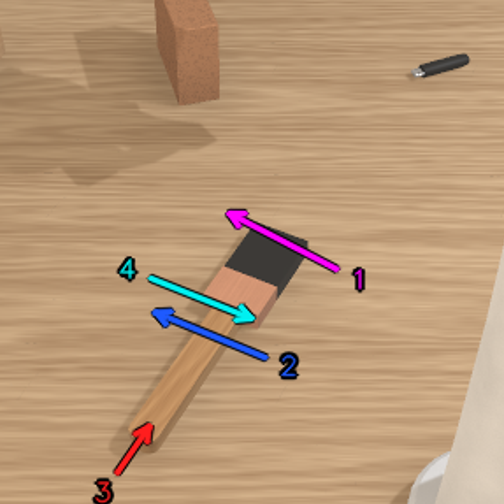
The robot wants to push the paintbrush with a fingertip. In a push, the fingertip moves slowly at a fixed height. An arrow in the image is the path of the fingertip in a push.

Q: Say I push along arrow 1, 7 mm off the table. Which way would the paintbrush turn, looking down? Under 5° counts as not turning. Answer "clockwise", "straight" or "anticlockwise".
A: anticlockwise
